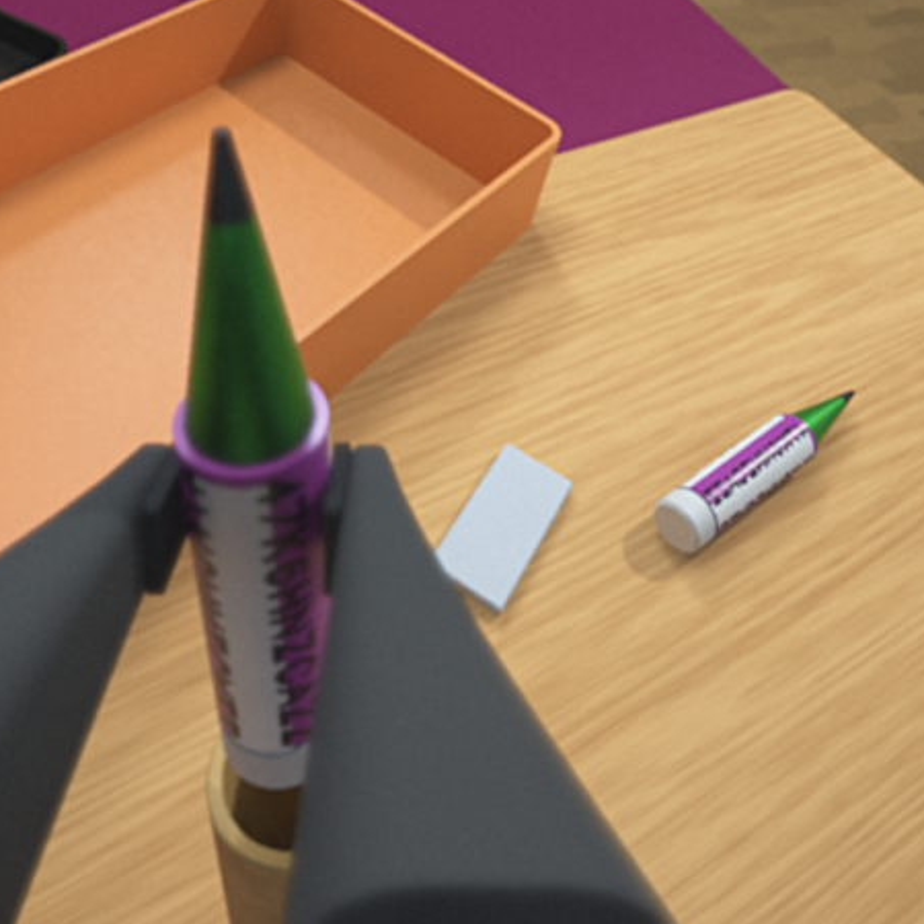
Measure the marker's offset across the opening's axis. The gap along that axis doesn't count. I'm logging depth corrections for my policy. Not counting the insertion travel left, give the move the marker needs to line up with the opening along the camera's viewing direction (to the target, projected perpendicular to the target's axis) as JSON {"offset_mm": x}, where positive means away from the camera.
{"offset_mm": 0.8}
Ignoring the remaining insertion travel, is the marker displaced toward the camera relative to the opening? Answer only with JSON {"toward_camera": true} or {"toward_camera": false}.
{"toward_camera": true}
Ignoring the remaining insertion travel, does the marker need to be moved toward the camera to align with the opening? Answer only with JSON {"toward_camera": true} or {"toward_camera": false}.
{"toward_camera": false}
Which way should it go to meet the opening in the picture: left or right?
Right
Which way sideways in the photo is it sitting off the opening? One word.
left
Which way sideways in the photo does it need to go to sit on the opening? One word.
right
